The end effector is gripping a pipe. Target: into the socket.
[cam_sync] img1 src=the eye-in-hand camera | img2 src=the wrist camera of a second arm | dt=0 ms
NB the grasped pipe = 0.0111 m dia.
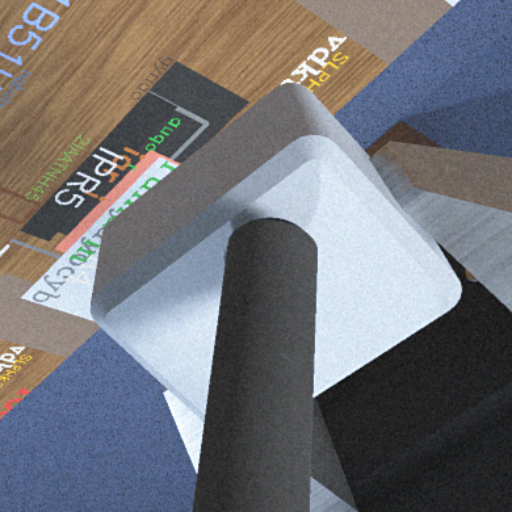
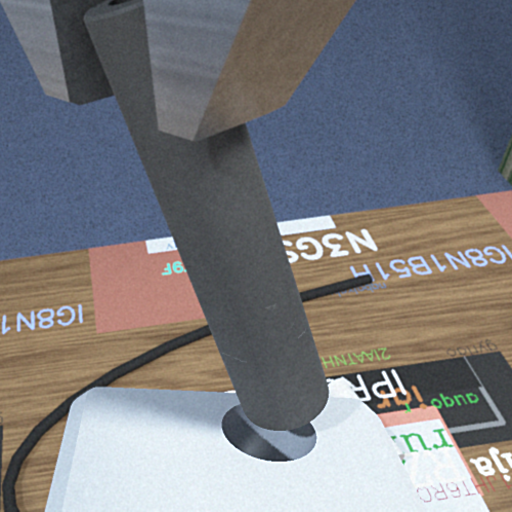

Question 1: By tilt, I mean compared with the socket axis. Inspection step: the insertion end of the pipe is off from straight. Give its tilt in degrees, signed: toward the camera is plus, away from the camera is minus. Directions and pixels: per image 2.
-15°
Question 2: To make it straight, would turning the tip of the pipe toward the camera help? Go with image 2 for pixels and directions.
Yes
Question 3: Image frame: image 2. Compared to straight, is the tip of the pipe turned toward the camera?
No
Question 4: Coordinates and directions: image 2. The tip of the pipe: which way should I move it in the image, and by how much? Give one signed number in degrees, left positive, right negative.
18°
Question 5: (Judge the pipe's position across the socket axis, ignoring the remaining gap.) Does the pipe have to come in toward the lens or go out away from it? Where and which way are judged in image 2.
in
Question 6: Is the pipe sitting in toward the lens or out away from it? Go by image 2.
out
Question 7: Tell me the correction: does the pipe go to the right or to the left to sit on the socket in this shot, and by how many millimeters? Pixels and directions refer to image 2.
To the left, 1.5 millimeters
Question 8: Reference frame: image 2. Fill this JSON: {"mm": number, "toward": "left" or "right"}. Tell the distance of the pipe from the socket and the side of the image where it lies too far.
{"mm": 1.5, "toward": "right"}
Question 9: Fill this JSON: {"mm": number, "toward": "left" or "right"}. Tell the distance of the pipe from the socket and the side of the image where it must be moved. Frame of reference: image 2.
{"mm": 1.5, "toward": "left"}
